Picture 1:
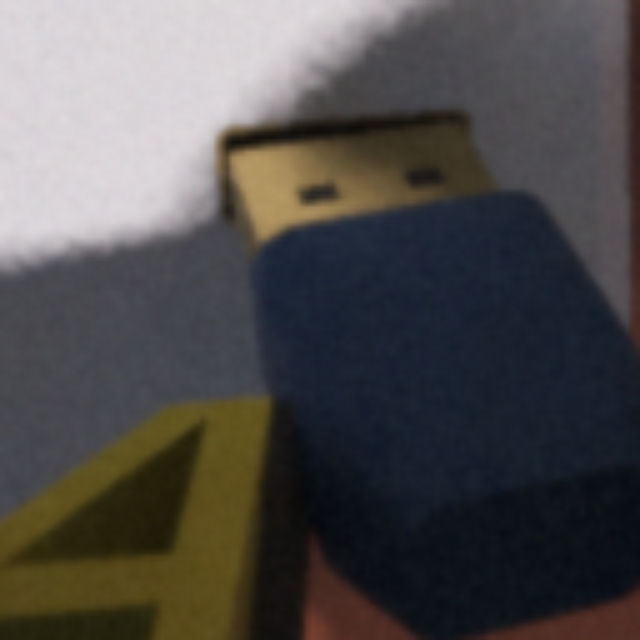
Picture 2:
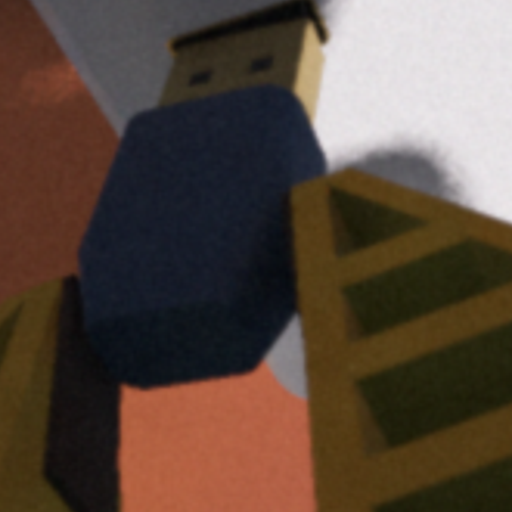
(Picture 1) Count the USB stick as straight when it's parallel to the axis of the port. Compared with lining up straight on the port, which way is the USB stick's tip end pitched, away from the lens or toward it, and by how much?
Toward the lens, 7°

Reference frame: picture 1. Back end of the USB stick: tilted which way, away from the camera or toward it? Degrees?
Away from the camera, 7°

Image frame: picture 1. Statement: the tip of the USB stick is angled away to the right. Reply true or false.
false

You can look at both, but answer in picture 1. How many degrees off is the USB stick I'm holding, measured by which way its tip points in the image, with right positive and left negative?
-8°
